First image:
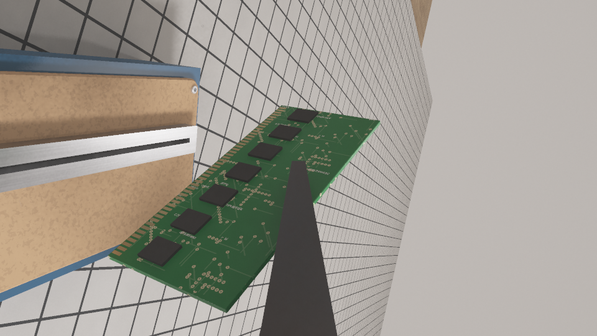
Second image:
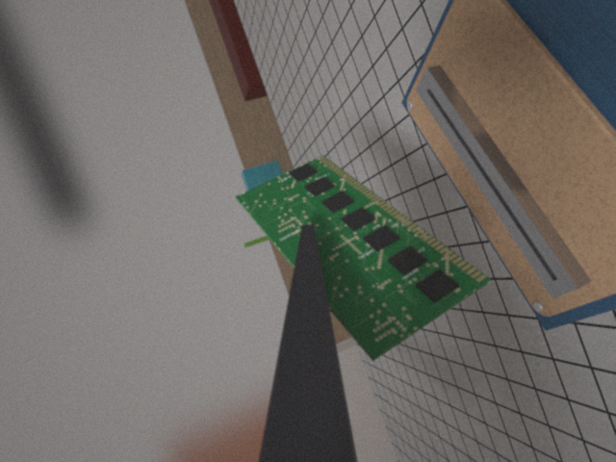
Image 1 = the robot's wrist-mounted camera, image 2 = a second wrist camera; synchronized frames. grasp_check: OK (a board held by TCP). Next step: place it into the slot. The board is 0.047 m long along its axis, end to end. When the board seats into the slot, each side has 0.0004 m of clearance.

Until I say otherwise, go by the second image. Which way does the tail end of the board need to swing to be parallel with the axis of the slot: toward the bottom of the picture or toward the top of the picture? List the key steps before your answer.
Leading end at [390, 205]
30 mm back along its center line: [327, 239]
If it were straight, that would be at [322, 229]
The difference has a component of 11.5 px toward the bottom of the picture
At about 2.64 px/mm, that's 11.5 / 2.64 = 4.4 mm
Its tail end leans asin(4.4 / 30) = 8° that way, so its leading end points toward the top of the picture
Answer: Up
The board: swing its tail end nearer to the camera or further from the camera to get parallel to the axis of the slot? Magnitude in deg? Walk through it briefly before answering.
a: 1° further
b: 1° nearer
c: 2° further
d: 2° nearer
Leading end at [390, 205]
30 mm back along its center line: [327, 239]
If it were straight, that would be at [322, 229]
The difference has a component of 0.8 px nearer to the camera
At about 0.79 px/mm, that's 0.8 / 0.79 = 1.0 mm
Its tail end leans asin(1.0 / 30) = 2° that way, so its leading end points further from the camera
Answer: c
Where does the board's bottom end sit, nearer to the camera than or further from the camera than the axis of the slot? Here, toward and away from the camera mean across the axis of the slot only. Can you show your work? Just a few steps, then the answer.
The second image: leading end at [390, 205], slot at [485, 175]
The first image: leading end at [211, 167], slot at [115, 152]
Let g be the gap along the axis, d the offset away from the second image's camera, and s the offset downward in the second image
s ≈ -1.0 mm
In the second image it looks 36.2 mm out along the axis: 0.77 g + 0.64 d = 36.2
In the first image it looks -2.4 mm across the axis (down is positive): -1.0 d - 0.05 s = -2.4
Solving: g = 45.0 mm, d = 2.4 mm
Answer: Further
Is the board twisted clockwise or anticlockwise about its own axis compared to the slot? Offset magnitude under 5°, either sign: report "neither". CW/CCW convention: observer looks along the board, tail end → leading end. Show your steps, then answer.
Across its leading end, its midline runs from [326, 158] to [484, 275]
Matched to the slot, that would run from [327, 121] to [465, 305]
So it's rolled about 27° anticlockwise
Answer: Anticlockwise
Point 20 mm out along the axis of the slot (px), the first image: [154, 161]
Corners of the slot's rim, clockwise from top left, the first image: [1, 167], [187, 138], [187, 142], [1, 174]
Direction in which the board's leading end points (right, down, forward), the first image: [-0.84, -0.20, 0.50]
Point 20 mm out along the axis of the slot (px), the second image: [446, 188]
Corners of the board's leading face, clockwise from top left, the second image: [326, 157], [484, 273], [484, 277], [326, 159]
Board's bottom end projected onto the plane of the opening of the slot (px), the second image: [480, 174]
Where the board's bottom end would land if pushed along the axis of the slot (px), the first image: [119, 146]
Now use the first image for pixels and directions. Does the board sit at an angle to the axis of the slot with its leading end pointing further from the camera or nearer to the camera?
Further
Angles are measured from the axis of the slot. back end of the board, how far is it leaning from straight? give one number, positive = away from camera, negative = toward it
-8°
